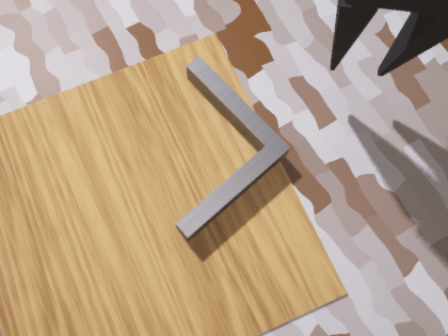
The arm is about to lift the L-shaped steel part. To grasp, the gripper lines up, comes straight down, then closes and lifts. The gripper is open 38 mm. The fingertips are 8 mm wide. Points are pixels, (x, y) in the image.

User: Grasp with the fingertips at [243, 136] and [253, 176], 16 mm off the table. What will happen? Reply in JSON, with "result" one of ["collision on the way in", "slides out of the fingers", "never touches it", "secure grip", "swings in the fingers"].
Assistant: {"result": "collision on the way in"}
